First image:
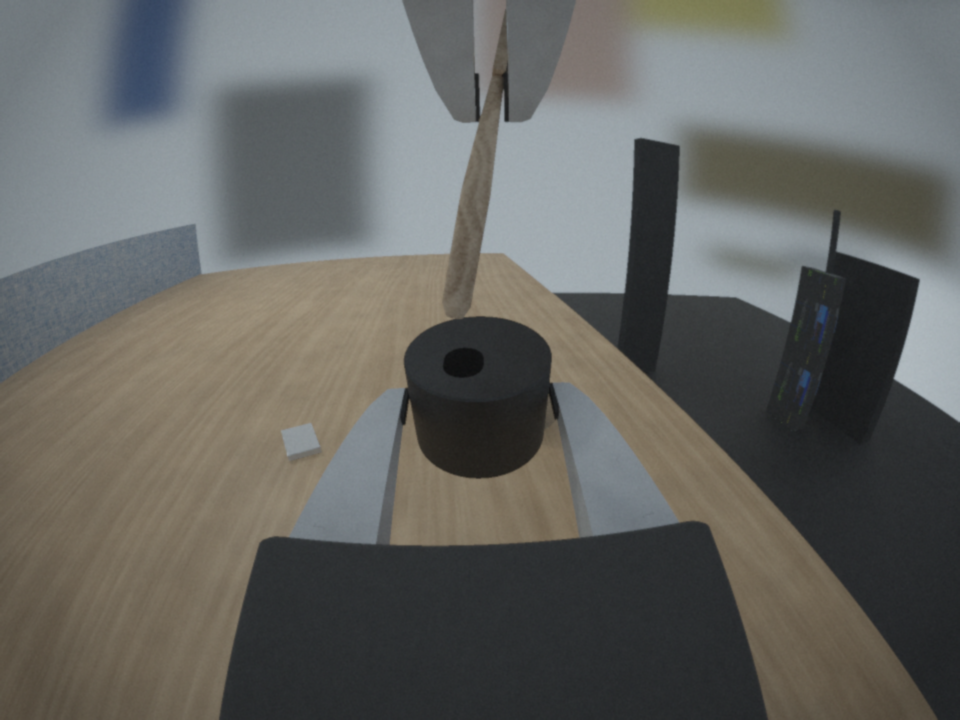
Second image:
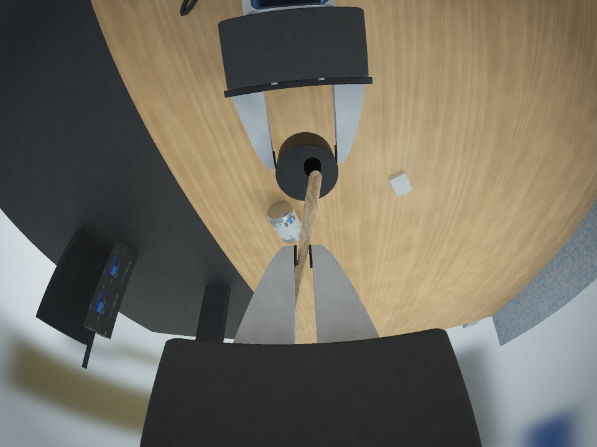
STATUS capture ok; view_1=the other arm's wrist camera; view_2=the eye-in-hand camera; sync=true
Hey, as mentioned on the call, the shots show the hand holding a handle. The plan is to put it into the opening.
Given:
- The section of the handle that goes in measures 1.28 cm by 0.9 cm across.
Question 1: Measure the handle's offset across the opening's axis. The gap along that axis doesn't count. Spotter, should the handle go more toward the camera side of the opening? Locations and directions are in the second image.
No

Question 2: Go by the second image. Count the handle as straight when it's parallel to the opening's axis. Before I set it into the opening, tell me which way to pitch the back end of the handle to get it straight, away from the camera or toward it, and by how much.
Toward the camera by 17°

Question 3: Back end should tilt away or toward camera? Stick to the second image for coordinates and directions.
toward

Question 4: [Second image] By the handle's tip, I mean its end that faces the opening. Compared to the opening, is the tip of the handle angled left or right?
Right.

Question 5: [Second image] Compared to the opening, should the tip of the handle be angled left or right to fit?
Left.

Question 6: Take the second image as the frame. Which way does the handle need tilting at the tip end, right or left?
Left

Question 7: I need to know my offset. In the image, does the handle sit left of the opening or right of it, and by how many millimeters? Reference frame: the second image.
Right of it, 2.0 mm

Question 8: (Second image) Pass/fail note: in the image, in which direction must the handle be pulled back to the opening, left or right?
Left

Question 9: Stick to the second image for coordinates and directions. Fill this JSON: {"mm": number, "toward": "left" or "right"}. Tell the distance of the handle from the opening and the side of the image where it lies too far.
{"mm": 2.0, "toward": "right"}
